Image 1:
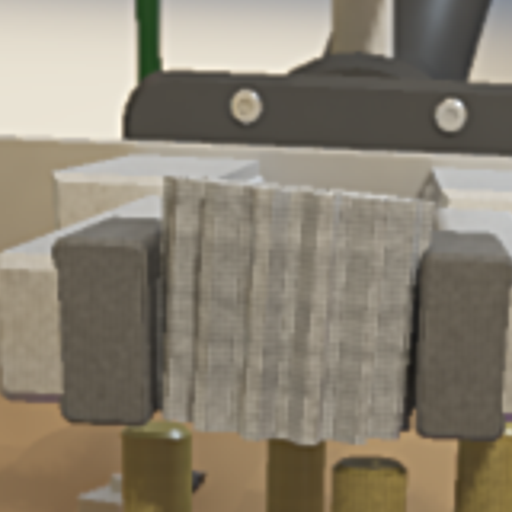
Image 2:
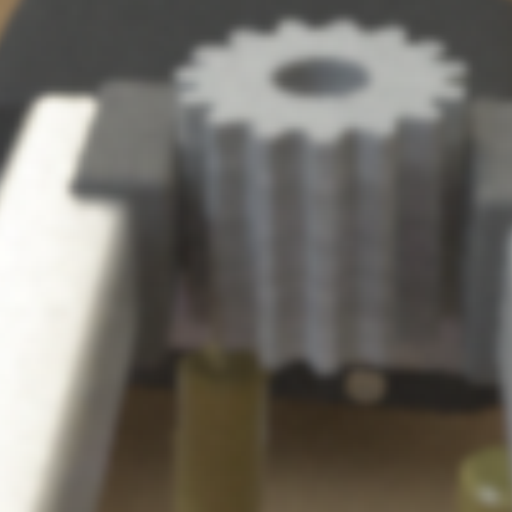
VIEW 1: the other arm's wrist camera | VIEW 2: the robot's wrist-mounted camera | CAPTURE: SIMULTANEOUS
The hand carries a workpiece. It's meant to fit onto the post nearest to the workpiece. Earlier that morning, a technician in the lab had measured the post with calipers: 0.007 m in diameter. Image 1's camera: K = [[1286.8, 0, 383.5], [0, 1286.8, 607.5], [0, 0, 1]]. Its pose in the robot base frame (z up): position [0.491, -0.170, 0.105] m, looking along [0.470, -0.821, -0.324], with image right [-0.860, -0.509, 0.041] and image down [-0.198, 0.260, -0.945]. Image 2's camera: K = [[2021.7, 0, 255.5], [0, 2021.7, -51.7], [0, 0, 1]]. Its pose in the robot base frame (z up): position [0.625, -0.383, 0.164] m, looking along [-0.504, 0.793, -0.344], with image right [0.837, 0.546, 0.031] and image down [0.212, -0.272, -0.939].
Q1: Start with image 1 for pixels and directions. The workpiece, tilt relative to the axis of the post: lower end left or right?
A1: Left

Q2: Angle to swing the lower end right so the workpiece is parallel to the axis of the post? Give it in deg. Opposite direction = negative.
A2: 3

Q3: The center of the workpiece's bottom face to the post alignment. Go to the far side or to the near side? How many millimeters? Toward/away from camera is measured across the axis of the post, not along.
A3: 3 mm to the far side

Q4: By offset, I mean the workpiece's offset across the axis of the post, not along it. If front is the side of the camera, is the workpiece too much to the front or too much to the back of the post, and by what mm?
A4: Too much to the front, 3 mm.

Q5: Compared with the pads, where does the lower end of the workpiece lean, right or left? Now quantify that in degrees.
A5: 3° left
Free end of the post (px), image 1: (370, 462)
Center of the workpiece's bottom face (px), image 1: (283, 417)
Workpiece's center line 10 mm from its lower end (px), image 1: (291, 299)
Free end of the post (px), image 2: (223, 362)
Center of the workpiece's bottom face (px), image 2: (323, 296)
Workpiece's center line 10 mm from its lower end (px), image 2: (322, 183)
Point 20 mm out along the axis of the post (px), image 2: (230, 130)
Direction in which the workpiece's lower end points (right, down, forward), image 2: [0.02, 0.94, 0.34]
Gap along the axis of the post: 4 mm
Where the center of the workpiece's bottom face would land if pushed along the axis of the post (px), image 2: (321, 345)
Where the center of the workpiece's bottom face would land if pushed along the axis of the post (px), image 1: (282, 467)

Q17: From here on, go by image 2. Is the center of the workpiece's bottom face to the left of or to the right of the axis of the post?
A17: Right

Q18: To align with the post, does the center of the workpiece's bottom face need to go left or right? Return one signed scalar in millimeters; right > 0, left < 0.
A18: -8
